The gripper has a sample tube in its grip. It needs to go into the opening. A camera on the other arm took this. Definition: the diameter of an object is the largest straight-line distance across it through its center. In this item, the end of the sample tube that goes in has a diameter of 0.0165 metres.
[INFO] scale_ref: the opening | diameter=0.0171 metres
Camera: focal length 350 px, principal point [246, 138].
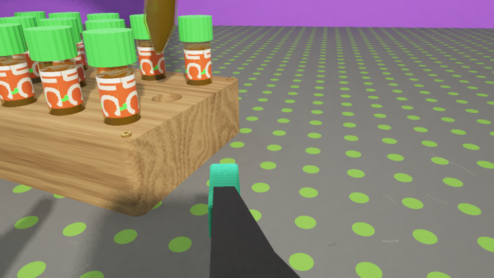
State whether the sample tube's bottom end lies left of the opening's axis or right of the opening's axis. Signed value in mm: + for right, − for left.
-1.8
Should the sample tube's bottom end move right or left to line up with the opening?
right
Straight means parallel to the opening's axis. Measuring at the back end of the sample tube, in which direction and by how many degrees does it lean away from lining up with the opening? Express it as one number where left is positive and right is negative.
-10°
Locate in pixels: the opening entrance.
[166, 97]
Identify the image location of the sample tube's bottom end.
[158, 52]
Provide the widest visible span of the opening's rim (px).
31
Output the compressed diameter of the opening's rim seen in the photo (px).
9
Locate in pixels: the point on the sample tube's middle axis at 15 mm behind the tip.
[160, 23]
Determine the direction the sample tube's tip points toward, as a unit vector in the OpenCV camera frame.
[-0.15, 0.92, 0.37]
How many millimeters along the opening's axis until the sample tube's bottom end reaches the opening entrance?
25.5 mm
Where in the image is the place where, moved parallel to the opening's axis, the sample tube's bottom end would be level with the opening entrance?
[163, 98]
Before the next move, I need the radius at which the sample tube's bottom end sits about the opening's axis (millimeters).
1.8
